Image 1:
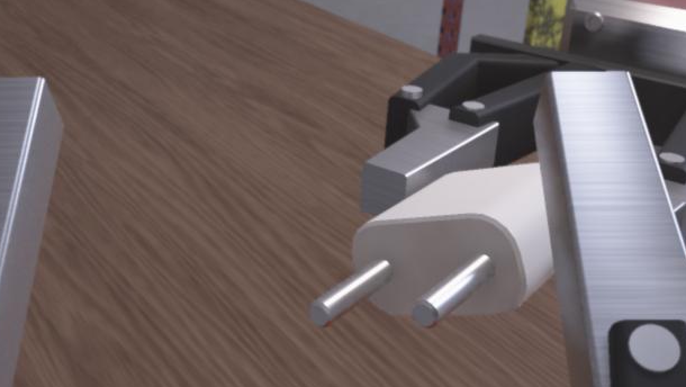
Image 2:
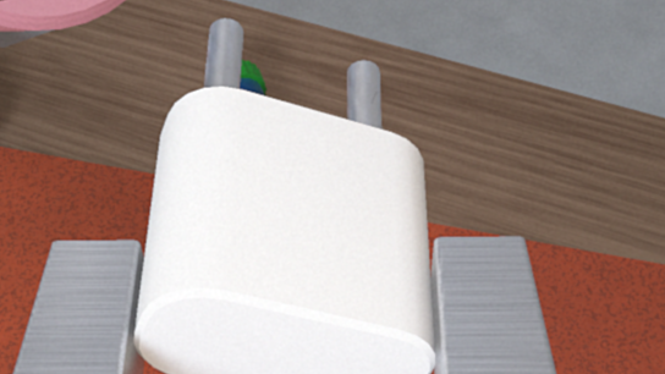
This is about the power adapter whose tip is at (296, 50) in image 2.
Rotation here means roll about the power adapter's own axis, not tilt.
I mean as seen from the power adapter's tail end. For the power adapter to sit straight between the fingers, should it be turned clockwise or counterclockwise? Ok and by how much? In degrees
22° counterclockwise
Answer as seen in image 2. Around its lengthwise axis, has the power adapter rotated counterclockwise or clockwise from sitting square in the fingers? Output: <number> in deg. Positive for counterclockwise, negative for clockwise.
-22
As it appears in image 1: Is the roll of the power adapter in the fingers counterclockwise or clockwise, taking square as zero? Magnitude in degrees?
22° counterclockwise
